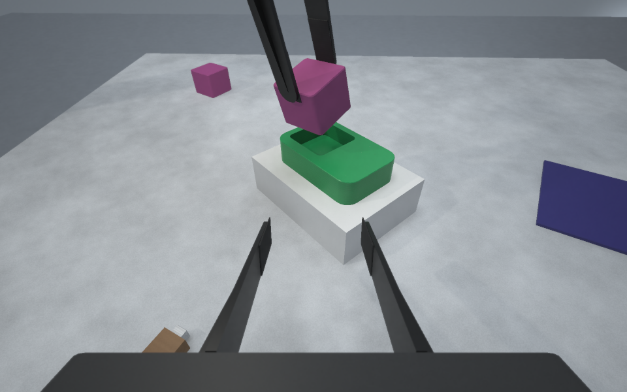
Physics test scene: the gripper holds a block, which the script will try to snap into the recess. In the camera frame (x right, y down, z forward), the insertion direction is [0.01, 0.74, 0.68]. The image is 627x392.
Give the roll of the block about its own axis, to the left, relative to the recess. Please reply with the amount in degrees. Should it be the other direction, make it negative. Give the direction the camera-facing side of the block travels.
-9

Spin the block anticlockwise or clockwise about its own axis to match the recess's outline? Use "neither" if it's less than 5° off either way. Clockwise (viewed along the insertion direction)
clockwise

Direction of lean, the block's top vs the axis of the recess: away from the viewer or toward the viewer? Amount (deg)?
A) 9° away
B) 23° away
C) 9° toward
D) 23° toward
C

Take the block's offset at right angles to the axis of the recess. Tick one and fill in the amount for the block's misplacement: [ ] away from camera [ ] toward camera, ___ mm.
Toward camera, 5.9 mm

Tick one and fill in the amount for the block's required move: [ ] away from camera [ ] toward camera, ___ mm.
Away from camera, 5.9 mm

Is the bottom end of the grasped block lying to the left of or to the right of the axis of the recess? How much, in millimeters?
left, 3.4 mm

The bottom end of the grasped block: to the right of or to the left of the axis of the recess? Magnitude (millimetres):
left, 3.4 mm
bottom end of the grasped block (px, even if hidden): (318, 114)
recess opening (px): (322, 137)
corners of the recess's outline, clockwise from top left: (287, 135), (324, 120), (357, 138), (319, 156)
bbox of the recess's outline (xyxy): [287, 120, 357, 156]
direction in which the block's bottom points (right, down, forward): [0.20, 0.61, 0.77]
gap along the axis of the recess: 23.1 mm
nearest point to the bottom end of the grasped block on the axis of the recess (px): (322, 111)
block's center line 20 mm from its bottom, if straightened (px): (318, 88)
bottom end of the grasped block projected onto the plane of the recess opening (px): (318, 140)
